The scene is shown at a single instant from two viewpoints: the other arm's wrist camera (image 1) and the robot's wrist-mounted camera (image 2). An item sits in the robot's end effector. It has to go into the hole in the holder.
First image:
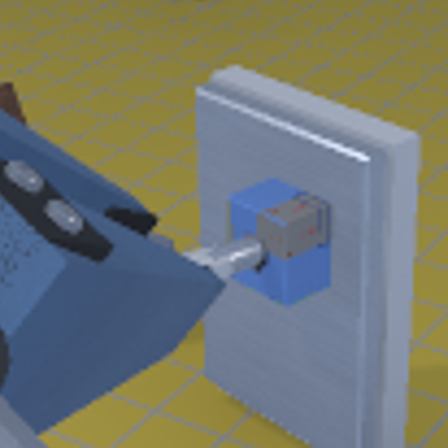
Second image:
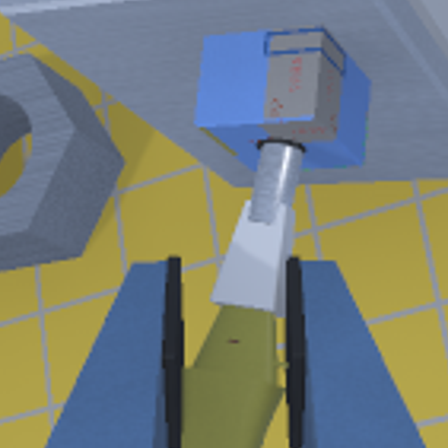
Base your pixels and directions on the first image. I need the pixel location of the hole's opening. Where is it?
[255, 252]
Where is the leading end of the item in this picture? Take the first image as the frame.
[256, 247]
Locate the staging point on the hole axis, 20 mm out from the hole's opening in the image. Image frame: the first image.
[183, 284]
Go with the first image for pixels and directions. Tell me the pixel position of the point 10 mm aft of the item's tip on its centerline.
[216, 262]
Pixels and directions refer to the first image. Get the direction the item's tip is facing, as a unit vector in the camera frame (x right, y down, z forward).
[0.85, -0.31, 0.42]
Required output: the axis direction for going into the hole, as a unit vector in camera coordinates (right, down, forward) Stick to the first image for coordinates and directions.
[0.77, -0.34, 0.54]
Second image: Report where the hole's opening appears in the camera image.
[281, 147]
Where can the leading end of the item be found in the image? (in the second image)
[283, 149]
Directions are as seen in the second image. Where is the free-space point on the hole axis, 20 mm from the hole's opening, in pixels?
[267, 283]
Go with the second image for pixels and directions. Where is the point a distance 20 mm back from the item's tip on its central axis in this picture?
[253, 286]
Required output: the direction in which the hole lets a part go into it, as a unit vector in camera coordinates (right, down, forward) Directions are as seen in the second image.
[0.10, -0.97, 0.20]
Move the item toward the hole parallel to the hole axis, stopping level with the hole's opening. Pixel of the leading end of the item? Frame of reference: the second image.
[283, 142]
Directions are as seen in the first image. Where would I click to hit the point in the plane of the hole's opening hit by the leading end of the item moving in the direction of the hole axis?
[259, 246]
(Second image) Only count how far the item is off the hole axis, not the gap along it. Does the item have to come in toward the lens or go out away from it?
out
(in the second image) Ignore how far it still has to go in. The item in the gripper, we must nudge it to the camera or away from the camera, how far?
Away from the camera, 2 mm.
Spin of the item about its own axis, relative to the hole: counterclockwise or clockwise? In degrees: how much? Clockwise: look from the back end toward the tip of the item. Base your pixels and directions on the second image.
Hard to tell from this view: somewhere between 28° clockwise and 3° counterclockwise. A closer look or another angle would help.
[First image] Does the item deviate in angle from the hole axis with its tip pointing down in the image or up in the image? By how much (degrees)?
Down, 3°
